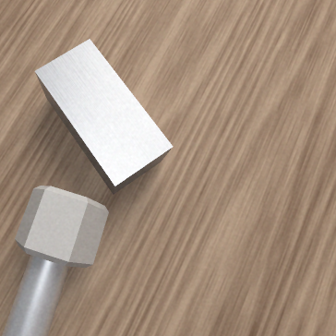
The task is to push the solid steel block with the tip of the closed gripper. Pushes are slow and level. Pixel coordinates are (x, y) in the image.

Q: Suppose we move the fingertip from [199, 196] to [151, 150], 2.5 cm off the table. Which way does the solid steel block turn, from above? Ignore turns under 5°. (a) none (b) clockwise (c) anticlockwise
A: a
